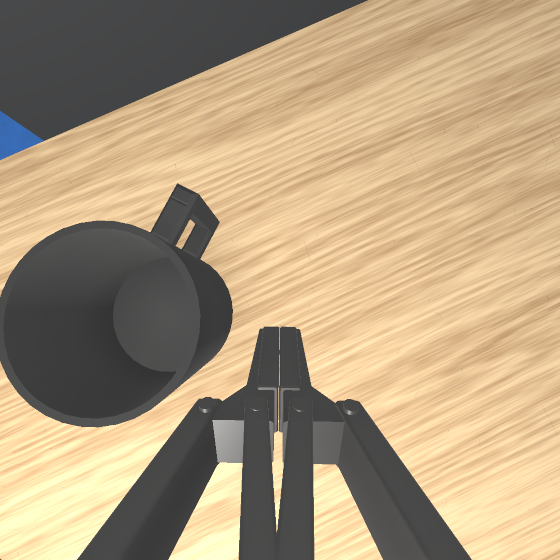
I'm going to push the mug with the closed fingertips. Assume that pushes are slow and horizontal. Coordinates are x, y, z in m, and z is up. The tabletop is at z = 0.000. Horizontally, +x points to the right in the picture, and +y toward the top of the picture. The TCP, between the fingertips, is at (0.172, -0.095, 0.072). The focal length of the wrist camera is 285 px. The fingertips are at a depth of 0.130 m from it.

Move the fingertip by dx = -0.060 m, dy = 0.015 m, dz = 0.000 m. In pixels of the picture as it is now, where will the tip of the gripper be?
(149, 314)

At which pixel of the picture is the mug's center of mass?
(154, 306)

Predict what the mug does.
It slides along with almost no turn.

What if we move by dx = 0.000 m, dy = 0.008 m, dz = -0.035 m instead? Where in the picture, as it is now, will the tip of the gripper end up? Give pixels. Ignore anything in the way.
(279, 323)

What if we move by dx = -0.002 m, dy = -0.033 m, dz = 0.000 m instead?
(274, 422)

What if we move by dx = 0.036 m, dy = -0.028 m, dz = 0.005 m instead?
(363, 416)

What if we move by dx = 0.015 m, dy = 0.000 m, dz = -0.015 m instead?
(309, 342)

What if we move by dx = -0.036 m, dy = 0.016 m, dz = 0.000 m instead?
(201, 310)

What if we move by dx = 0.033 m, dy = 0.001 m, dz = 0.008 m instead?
(355, 346)

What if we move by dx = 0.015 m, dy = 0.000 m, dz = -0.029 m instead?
(307, 338)

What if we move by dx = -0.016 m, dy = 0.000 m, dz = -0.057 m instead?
(255, 333)
